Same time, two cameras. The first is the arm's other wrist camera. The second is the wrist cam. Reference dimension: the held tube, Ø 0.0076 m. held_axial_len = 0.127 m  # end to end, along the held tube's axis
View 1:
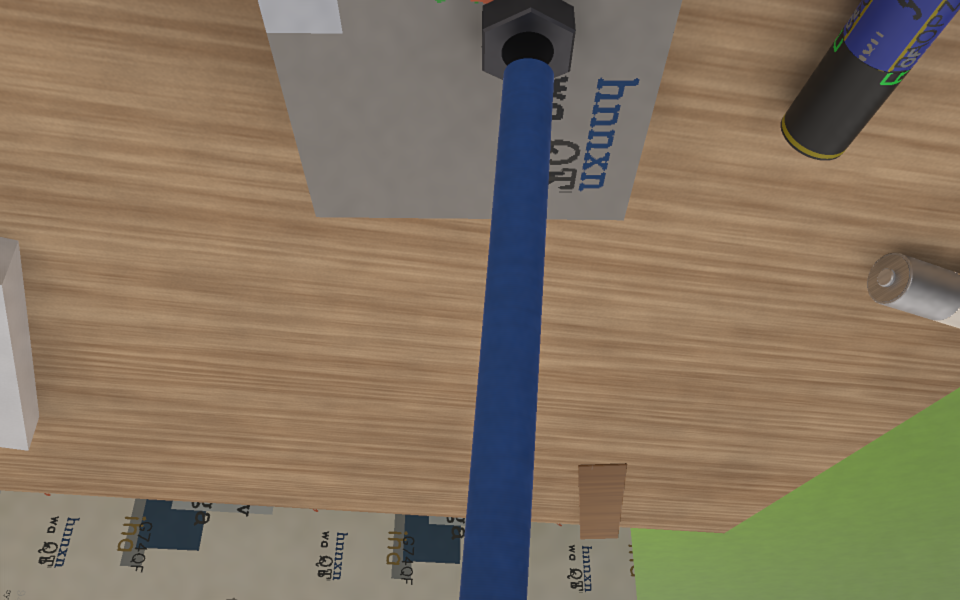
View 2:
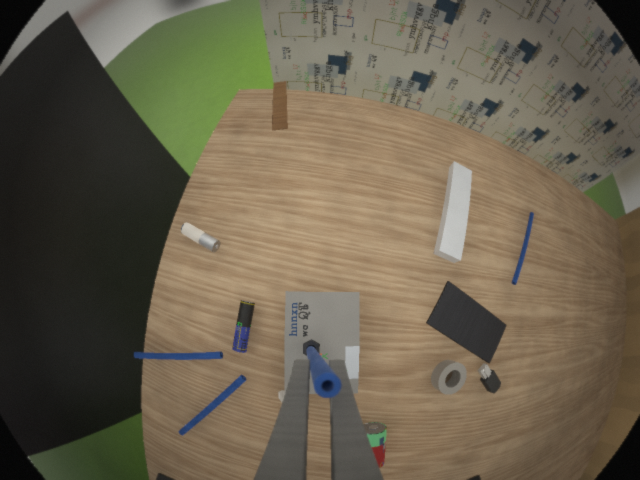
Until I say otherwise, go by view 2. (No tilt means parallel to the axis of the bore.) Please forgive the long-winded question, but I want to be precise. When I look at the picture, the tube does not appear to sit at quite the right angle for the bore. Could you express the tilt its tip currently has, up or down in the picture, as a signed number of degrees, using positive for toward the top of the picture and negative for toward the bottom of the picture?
-6.8°
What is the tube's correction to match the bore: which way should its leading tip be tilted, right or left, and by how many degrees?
Right, 4.3 degrees
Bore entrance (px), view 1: (527, 52)
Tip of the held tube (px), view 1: (528, 75)
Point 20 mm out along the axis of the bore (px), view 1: (531, 150)
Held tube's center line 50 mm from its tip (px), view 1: (507, 391)
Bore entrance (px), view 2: (311, 349)
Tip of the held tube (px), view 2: (310, 350)
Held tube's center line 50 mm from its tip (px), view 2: (313, 357)
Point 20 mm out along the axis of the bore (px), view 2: (310, 354)
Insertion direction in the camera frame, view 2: [0.00, 0.29, 0.96]
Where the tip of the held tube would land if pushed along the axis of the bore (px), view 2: (311, 349)
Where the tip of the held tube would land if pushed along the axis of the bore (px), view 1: (527, 52)
